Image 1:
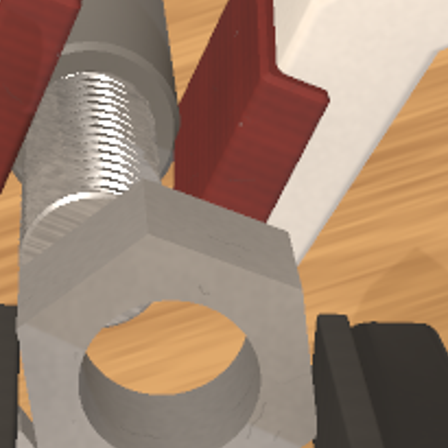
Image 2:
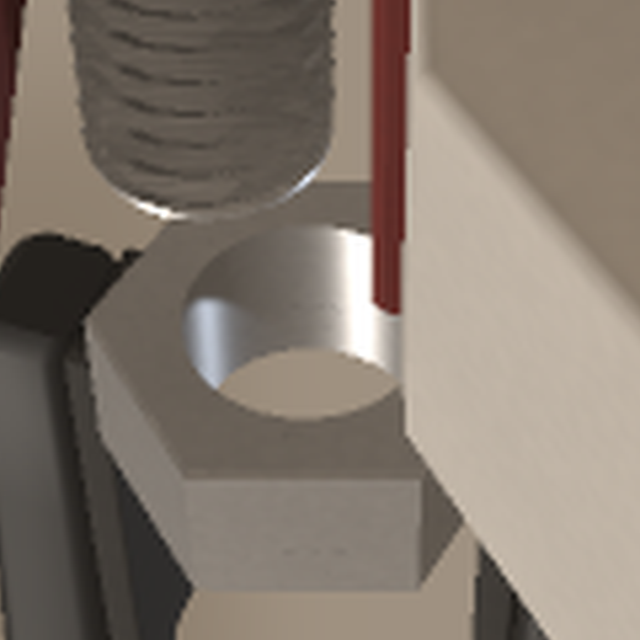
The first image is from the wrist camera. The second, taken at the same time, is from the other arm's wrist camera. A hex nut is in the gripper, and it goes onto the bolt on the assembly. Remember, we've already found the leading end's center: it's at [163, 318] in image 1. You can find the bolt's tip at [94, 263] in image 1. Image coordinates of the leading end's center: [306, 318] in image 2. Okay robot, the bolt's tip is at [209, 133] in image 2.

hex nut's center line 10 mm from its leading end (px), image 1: [169, 382]
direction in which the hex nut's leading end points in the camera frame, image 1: [-0.01, -0.46, 0.89]
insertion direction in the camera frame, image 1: [-0.01, -0.46, 0.89]
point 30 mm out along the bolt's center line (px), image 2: [236, 498]
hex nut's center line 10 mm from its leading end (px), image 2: [309, 437]
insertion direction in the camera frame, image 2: [0.00, -0.78, -0.62]
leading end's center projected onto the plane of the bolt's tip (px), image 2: [301, 168]
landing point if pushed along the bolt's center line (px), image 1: [157, 257]
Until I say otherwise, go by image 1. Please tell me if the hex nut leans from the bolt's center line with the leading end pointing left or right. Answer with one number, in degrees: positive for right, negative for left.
0
